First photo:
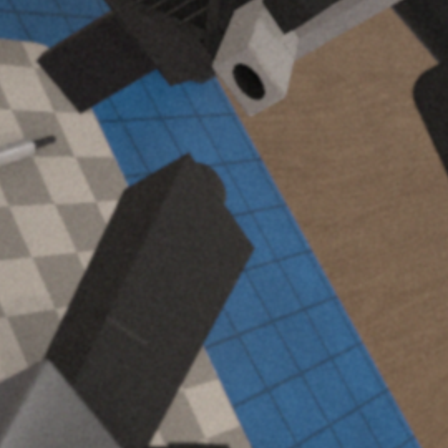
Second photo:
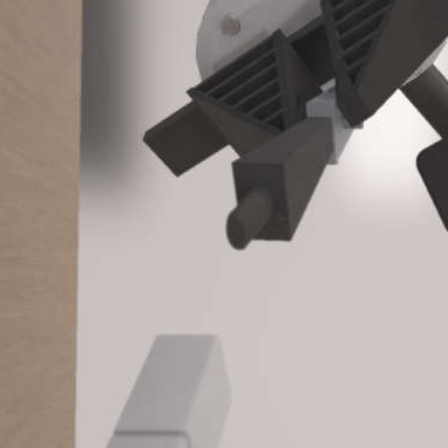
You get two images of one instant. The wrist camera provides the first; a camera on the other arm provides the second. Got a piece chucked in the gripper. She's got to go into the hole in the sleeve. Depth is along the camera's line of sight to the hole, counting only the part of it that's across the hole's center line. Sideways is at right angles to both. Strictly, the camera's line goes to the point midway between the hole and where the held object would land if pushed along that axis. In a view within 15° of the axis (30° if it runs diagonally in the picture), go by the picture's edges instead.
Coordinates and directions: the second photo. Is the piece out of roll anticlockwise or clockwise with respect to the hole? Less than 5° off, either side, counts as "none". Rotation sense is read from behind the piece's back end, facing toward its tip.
none

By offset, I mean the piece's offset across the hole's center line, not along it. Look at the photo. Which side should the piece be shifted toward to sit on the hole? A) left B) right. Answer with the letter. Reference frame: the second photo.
B

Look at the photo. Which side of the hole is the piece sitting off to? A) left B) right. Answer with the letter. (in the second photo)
A

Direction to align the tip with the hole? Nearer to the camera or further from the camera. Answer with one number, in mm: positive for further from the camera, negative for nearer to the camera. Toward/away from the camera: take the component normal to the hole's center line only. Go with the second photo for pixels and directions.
-1

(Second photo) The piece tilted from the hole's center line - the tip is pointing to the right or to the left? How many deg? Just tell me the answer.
9° left

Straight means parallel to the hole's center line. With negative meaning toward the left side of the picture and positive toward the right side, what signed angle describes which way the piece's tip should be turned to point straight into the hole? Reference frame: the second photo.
+9°

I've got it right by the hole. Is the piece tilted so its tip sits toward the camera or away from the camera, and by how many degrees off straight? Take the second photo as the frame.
Tip toward the camera, 5°

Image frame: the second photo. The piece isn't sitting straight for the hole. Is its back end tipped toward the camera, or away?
Away

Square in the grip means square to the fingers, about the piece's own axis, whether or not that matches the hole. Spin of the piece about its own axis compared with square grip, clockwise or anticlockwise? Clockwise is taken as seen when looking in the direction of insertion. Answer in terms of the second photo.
Anticlockwise
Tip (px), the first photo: [209, 181]
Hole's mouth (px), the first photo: [248, 82]
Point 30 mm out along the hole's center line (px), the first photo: [216, 182]
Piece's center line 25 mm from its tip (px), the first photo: [168, 262]
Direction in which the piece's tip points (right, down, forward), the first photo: [-0.06, -0.38, 0.92]
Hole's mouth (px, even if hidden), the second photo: [196, 366]
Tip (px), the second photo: [235, 233]
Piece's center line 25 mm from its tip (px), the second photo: [281, 180]
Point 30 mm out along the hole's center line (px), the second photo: [246, 228]
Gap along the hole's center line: 29 mm
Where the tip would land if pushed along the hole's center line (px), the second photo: [184, 366]
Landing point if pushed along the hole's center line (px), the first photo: [241, 86]

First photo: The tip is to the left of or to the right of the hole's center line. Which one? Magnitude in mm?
1 mm left

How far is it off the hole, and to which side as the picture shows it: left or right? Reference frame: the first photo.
1 mm to the left
